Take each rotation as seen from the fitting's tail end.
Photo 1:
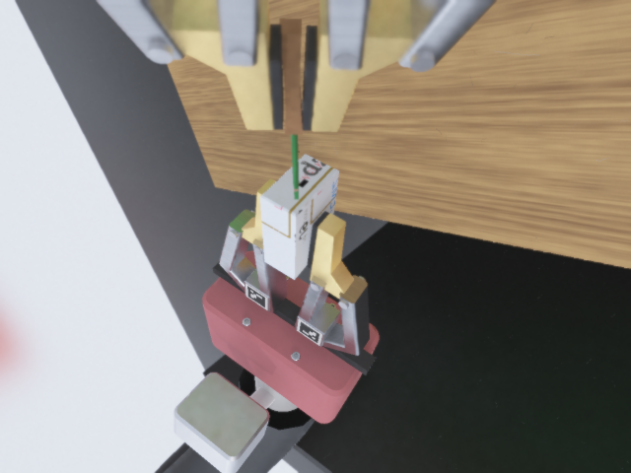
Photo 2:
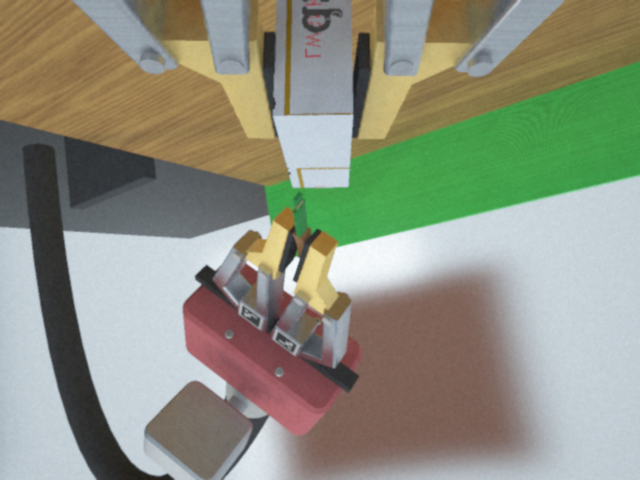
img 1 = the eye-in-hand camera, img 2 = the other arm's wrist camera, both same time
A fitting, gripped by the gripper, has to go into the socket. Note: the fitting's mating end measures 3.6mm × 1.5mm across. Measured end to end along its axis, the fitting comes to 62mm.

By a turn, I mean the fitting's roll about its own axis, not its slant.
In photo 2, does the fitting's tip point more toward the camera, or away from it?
toward
